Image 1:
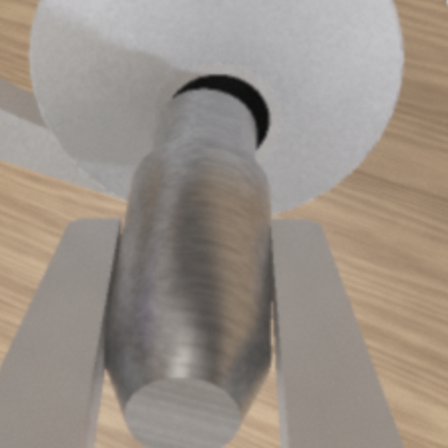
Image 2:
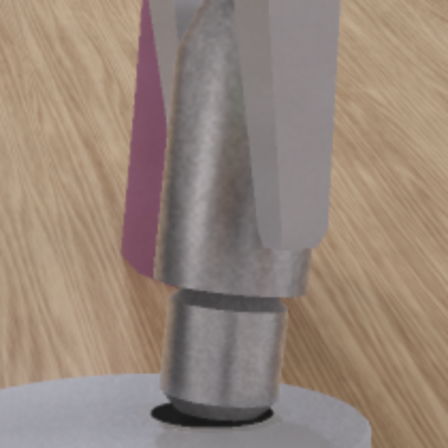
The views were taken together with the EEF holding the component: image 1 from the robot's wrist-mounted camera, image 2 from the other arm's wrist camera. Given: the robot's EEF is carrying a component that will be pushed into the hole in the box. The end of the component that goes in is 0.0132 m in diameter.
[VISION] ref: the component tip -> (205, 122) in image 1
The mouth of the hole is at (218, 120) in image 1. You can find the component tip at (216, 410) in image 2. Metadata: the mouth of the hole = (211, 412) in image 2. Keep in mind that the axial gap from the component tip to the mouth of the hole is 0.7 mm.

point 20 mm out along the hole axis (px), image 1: (215, 210)
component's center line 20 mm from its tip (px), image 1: (197, 228)
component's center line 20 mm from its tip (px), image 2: (235, 230)
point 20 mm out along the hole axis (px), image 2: (211, 234)
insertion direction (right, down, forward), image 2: [0.01, 0.99, 0.12]
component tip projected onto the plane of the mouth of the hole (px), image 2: (216, 416)
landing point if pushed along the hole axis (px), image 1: (206, 119)
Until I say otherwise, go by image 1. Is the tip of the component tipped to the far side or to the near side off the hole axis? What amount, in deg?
6° to the near side
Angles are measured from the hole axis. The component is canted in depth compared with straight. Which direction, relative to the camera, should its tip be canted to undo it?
Away from the camera
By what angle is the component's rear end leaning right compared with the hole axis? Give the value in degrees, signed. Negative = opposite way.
-1
